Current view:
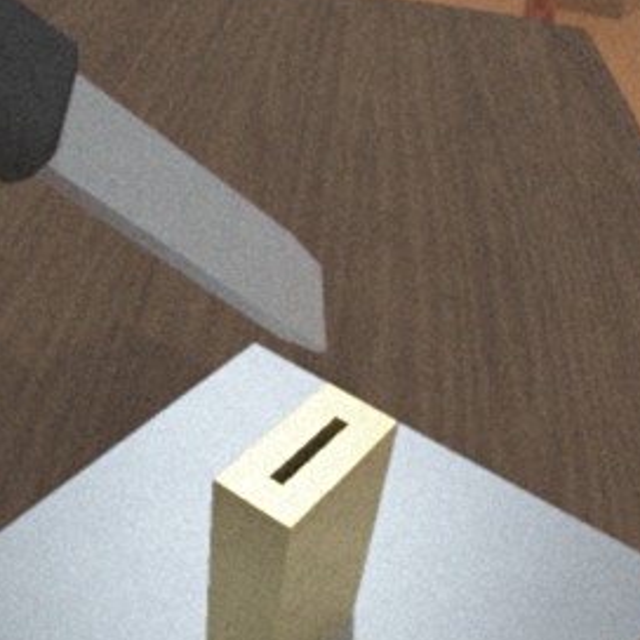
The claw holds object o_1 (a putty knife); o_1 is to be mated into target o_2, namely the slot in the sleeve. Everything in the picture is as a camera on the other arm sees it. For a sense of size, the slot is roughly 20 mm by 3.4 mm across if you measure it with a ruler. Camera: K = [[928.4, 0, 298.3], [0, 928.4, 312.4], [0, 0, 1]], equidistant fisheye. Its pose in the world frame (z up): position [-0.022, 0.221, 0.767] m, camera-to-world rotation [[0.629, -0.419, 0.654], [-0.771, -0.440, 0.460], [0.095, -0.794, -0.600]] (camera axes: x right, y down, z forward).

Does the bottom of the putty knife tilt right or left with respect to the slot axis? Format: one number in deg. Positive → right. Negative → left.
45
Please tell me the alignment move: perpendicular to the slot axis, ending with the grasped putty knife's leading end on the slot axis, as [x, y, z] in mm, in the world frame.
[0.3, -1.7, 0.0]
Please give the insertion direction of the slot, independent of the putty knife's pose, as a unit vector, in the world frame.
[0.00, 0.00, -1.00]
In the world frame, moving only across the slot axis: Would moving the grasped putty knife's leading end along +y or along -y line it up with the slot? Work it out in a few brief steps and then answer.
Move right ≈ 1.6 mm, along [0.55, -0.84, 0.00]
Move to the far side ≈ -0.6 mm, along [0.84, 0.55, 0.00]
y: 1.6 × -0.84 + -0.6 × 0.55 = -1.7 mm
=> -y
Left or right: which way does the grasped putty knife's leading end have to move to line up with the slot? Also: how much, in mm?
right, 1.6 mm
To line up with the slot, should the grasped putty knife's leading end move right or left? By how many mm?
right, 1.6 mm
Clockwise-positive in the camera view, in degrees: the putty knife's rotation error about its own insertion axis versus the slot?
-34°
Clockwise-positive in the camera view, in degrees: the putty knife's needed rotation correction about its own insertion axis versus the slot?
34°
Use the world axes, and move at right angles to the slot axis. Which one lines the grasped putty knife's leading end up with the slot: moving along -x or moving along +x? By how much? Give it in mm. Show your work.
Move right ≈ 1.6 mm, along [0.55, -0.84, 0.00]
Move to the far side ≈ -0.6 mm, along [0.84, 0.55, 0.00]
x: 1.6 × 0.55 + -0.6 × 0.84 = 0.4 mm
=> +x, 0.4 mm
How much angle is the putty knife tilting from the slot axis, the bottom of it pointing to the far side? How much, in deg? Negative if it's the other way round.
22
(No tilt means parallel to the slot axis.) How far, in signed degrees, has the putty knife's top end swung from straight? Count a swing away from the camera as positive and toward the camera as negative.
-22°
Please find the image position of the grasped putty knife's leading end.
(320, 308)
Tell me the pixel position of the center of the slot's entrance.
(310, 449)
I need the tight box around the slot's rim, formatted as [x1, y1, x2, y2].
[266, 414, 351, 487]
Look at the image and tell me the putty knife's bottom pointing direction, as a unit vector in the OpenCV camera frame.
[0.67, 0.46, 0.58]
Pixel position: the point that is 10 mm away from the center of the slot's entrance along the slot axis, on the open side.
(316, 406)
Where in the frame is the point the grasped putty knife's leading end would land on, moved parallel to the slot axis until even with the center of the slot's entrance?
(301, 445)
